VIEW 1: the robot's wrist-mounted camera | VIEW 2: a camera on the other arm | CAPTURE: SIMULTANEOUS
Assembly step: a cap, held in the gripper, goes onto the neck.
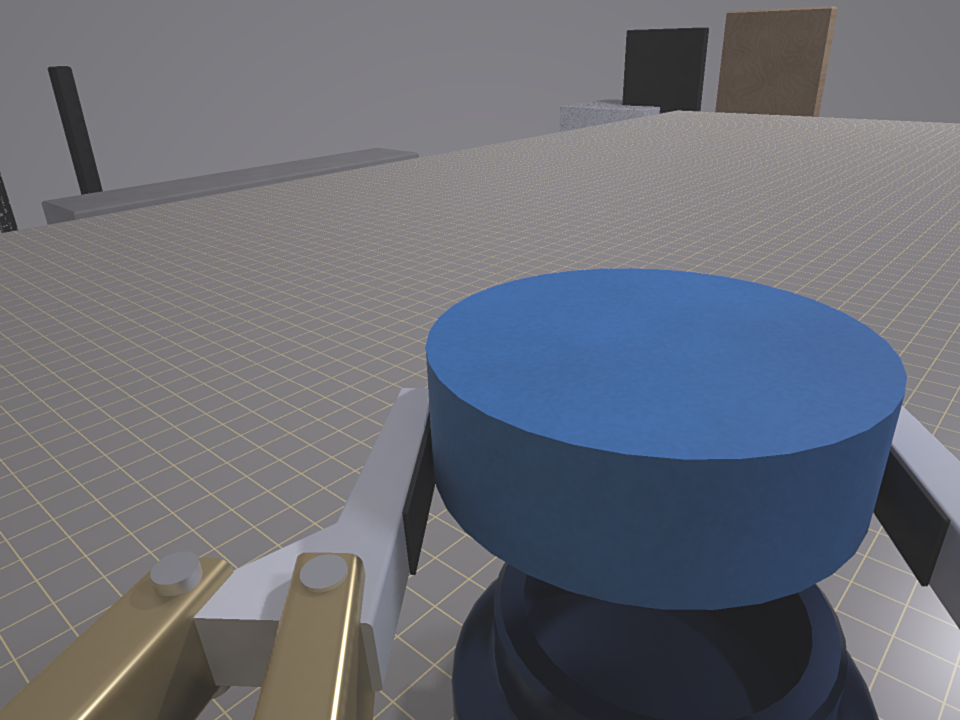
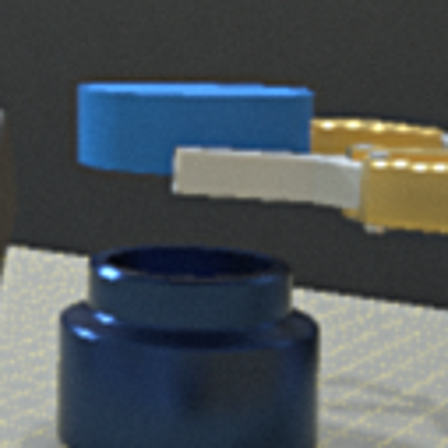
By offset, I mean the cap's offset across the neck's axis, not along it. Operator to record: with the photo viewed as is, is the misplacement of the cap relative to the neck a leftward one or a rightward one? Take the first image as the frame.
Leftward

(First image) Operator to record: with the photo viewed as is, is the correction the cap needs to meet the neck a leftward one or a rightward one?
Rightward

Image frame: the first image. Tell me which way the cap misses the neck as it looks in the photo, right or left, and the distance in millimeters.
Left, 5.3 millimeters
